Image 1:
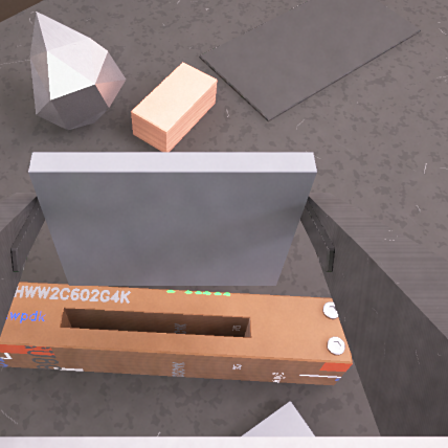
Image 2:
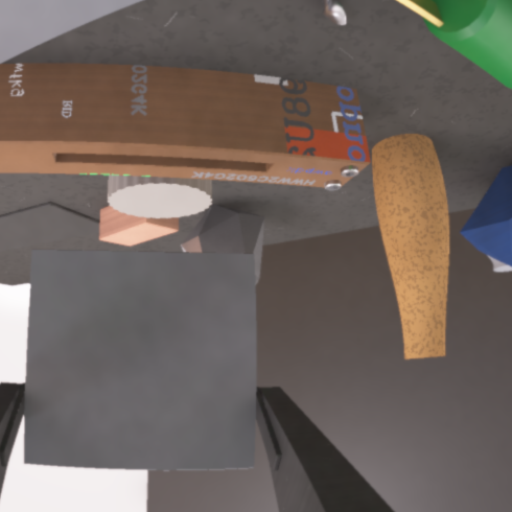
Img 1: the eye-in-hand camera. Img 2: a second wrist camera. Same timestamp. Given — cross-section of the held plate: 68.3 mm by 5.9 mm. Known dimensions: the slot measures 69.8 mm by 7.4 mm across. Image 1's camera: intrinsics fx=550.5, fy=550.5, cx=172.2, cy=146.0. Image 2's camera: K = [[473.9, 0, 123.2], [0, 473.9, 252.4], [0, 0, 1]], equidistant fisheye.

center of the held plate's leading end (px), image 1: (172, 277)
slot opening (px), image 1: (155, 322)
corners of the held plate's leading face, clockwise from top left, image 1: (71, 269), (274, 269), (276, 285), (69, 285)
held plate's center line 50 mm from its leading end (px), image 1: (172, 196)
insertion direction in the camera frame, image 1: [0.00, 0.61, 0.79]
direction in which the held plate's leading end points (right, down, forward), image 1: [0.00, 0.61, 0.79]
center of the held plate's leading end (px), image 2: (143, 253)
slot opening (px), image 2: (164, 161)
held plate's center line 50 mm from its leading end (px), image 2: (140, 418)
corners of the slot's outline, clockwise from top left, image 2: (53, 153), (273, 164), (266, 172), (55, 162)
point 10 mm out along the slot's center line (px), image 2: (165, 191)
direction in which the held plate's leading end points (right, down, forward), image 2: [0.02, -0.97, 0.23]
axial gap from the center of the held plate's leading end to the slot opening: 28.7 mm
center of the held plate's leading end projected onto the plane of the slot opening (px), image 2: (144, 167)
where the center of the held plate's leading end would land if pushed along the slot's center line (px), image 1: (172, 309)

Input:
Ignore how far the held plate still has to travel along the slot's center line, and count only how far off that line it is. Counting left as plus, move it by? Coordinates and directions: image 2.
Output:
-6.5 mm

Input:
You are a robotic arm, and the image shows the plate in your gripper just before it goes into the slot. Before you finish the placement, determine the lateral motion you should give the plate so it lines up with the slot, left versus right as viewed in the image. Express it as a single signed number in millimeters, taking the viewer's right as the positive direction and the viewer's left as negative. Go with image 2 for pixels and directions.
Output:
+6.5 mm

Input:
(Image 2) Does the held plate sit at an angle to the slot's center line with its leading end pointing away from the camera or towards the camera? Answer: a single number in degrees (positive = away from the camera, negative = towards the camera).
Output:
0

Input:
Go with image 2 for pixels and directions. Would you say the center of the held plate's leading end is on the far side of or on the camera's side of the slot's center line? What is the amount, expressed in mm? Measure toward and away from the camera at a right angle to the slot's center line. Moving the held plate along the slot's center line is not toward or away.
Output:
far side, 4.4 mm

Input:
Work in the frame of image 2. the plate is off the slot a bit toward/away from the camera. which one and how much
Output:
away, 4.4 mm

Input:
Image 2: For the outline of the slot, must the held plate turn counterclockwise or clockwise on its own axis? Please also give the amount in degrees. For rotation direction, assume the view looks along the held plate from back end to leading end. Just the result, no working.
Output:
clockwise, 3°
